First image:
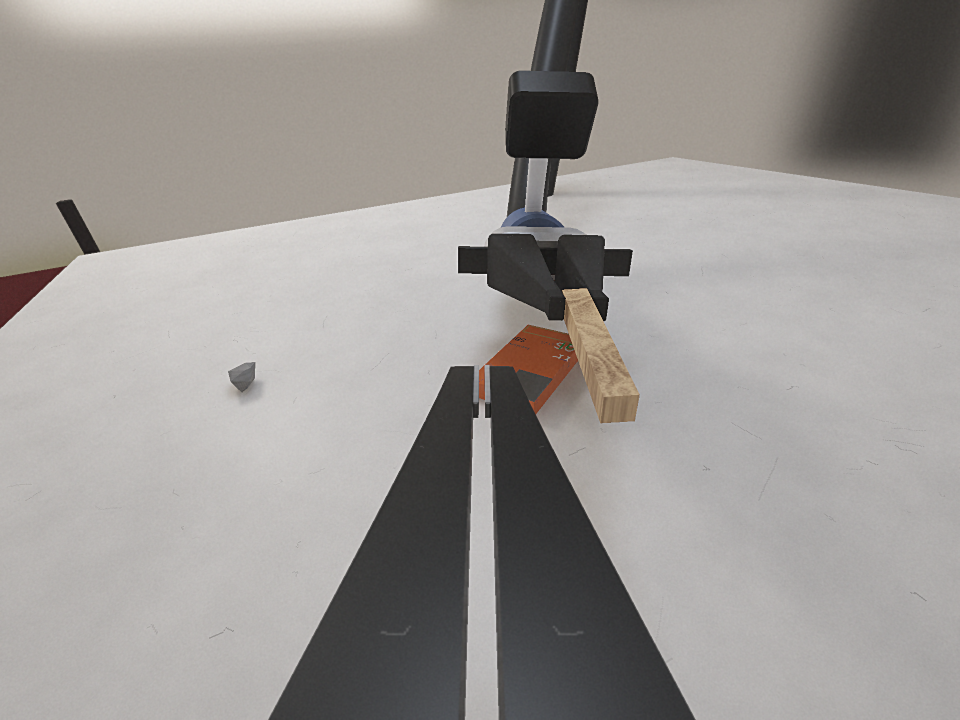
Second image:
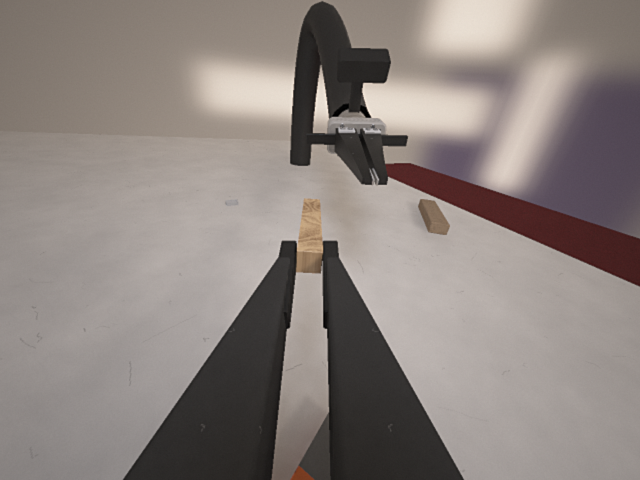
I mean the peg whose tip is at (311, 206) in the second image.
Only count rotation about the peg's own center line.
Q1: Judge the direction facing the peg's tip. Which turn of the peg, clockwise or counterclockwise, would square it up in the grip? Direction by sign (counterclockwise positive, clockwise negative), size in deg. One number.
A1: -5

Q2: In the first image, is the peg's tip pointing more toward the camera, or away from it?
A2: Toward

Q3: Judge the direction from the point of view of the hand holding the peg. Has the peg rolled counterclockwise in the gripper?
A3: No
